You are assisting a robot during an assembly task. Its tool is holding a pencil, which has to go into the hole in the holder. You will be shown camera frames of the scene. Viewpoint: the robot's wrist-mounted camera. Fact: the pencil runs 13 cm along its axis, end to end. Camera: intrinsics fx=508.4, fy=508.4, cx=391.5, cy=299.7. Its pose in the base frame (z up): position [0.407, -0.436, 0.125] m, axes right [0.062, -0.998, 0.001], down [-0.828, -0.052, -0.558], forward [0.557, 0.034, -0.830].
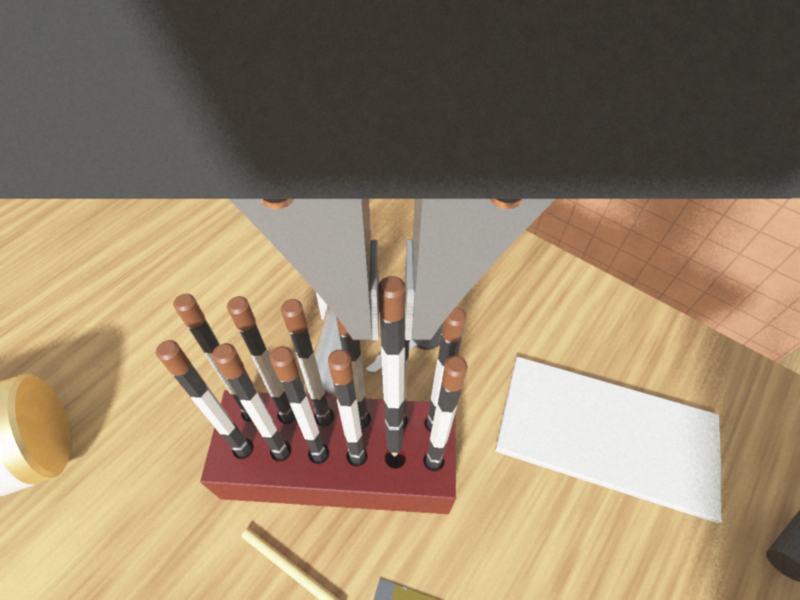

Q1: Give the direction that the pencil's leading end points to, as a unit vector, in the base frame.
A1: [-0.03, -0.01, -1.00]
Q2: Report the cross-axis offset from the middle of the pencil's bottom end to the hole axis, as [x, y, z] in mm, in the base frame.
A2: [-0.6, -0.3, 0.0]
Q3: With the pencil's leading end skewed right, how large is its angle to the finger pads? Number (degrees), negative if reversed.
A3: 1
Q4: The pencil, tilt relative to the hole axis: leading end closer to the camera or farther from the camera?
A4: Closer
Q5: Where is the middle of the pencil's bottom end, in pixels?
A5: [394, 455]
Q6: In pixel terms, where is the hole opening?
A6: [395, 457]
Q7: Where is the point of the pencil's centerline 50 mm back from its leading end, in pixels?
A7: [394, 411]
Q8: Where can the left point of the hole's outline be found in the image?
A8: [384, 457]
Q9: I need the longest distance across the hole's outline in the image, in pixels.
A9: 22 px
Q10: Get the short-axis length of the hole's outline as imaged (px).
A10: 21 px
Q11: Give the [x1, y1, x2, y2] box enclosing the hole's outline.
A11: [384, 447, 406, 468]
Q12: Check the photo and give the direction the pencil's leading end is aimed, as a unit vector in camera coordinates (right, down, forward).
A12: [0.01, 0.58, 0.81]
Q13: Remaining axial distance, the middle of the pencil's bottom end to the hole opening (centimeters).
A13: 0.2 cm
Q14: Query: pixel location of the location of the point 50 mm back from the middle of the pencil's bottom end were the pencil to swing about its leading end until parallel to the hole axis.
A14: [395, 415]
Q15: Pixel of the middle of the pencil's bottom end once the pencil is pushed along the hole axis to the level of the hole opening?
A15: [394, 456]
